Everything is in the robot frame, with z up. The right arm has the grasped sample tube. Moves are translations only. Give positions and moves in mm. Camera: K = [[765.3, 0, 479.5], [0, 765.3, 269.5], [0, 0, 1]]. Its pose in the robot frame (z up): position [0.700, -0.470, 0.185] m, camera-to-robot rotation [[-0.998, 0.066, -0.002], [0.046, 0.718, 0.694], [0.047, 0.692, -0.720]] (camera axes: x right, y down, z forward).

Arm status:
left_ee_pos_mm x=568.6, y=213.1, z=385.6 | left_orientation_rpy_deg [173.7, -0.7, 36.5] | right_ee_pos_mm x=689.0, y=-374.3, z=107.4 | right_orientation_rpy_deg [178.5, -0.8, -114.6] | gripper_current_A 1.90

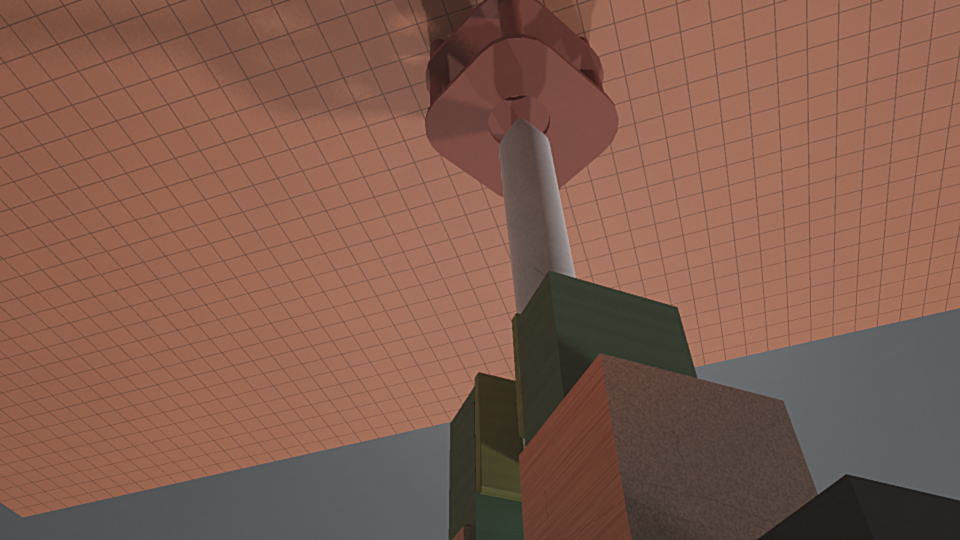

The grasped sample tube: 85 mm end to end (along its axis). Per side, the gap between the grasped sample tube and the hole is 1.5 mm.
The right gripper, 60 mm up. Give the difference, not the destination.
x=0.0, y=0.0, z=60.0
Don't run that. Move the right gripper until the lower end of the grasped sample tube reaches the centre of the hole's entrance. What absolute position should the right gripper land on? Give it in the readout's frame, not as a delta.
x=689.2, y=-373.9, z=106.4
